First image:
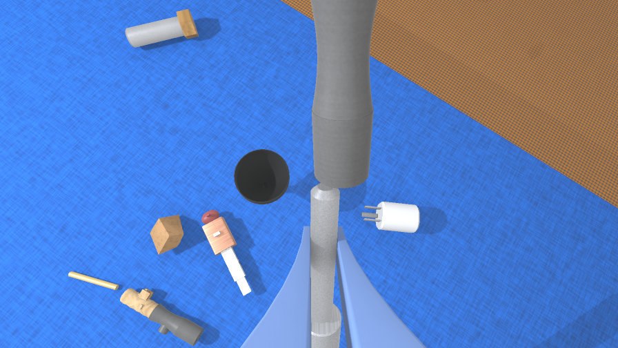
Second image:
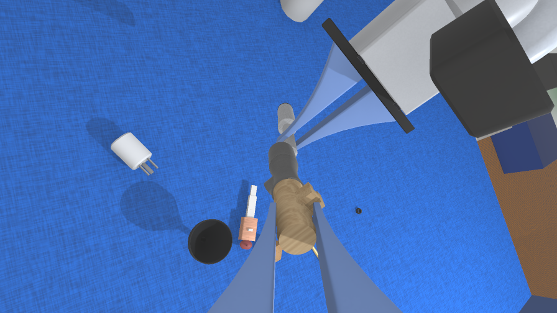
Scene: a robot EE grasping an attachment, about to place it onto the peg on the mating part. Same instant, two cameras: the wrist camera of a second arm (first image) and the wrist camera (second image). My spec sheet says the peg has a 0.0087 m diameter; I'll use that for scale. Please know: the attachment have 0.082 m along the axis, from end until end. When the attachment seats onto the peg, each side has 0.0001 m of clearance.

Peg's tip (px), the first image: [325, 186]
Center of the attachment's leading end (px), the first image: [341, 173]
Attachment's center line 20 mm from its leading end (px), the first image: [342, 109]
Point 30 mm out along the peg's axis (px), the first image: [328, 82]
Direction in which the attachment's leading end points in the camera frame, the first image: [0.04, 0.84, 0.54]
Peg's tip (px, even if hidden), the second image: [290, 154]
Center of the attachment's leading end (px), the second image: [281, 153]
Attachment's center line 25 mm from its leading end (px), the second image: [284, 170]
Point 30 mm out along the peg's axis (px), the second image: [293, 174]
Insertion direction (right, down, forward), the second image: [-0.01, -0.37, 0.93]
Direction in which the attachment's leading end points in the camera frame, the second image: [-0.06, -0.37, 0.93]
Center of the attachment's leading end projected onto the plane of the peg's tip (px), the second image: [281, 152]
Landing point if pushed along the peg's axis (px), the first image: [340, 179]

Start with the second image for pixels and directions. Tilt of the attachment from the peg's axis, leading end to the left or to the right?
Left

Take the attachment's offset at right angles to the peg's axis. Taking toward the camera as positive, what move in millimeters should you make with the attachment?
-1 mm

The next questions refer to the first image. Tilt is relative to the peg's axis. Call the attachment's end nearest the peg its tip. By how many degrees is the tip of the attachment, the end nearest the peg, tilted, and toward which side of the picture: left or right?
2.3° to the right

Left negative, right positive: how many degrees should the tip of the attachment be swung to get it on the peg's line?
-2.3°

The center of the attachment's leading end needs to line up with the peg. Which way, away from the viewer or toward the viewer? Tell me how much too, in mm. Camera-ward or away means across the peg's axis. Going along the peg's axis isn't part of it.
Toward, 4 mm

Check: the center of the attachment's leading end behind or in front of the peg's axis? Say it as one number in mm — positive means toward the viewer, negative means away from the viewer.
-4
